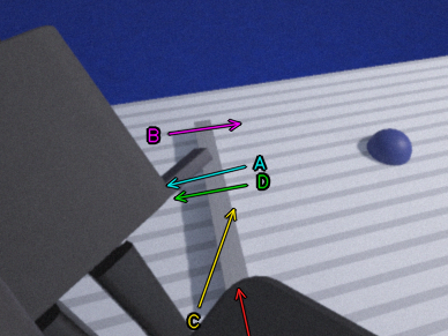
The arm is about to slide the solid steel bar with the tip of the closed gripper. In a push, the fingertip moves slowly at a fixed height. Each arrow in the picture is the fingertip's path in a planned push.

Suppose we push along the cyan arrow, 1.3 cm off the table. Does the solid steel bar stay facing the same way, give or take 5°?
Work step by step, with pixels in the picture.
The push goes from [245, 166] to [168, 185].
In the picture, it goes mostly left.
The center of mass is at [218, 197].
The push's line passes above the center of mass.
Pushing left, above the center of mass, turns it counterclockwise.
Answer: No.
